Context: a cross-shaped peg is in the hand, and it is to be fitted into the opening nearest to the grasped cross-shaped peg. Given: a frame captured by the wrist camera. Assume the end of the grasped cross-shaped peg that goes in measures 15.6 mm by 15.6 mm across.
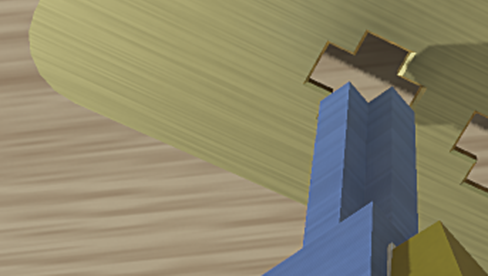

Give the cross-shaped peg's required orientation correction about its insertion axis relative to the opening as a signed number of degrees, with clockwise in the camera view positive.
-25°

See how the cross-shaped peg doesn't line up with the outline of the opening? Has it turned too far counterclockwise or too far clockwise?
clockwise

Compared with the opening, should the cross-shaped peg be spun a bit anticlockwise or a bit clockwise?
anticlockwise

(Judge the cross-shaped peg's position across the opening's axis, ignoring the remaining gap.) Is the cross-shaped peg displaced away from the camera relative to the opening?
Yes
